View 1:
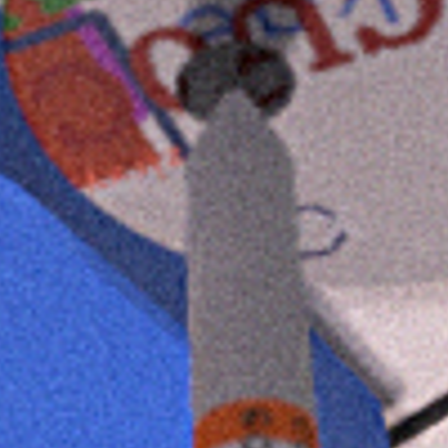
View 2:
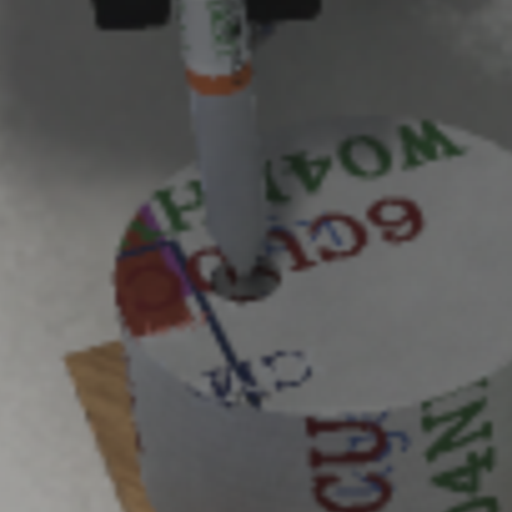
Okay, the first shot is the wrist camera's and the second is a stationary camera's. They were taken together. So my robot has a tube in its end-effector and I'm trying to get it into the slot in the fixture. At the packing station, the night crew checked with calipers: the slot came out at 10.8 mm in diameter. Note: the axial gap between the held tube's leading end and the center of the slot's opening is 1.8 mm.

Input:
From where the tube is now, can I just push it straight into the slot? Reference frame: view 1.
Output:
Yes. It's lined up and straight, so push it straight in.
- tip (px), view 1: (235, 100)
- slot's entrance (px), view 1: (235, 85)
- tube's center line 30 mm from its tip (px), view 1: (251, 373)
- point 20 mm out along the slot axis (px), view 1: (246, 255)
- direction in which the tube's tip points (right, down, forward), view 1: [-0.06, -0.87, 0.49]
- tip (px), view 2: (244, 269)
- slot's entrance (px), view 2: (245, 278)
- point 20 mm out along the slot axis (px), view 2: (232, 172)
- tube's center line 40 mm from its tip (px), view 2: (216, 51)
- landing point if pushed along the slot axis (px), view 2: (245, 279)
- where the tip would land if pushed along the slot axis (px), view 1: (234, 86)
